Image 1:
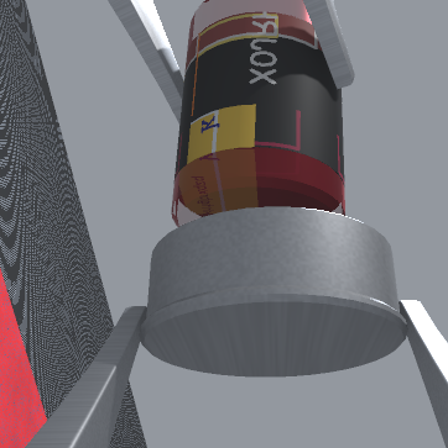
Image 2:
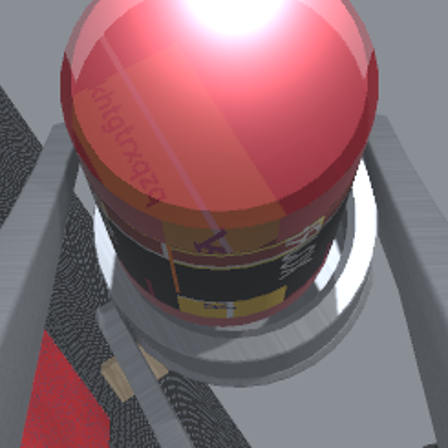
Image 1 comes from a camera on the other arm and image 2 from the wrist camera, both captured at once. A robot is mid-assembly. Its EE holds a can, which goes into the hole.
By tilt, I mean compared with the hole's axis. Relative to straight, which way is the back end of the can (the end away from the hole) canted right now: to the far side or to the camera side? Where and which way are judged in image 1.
Camera side
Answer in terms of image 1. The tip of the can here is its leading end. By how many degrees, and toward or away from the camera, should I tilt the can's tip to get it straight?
2 degrees, toward the camera.
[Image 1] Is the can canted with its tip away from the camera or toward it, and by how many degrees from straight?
Tip away from the camera, 2°
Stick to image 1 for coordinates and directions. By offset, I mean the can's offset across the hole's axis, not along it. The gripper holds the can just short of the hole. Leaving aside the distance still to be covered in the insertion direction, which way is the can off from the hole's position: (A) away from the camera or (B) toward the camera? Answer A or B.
B
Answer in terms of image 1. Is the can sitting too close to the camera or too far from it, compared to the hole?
Too close
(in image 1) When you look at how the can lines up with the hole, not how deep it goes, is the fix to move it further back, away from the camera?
Yes
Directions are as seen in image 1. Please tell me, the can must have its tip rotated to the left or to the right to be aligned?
To the right.
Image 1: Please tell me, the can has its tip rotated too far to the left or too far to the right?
Too far to the left.
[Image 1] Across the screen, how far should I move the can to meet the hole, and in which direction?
3.7 mm to the right
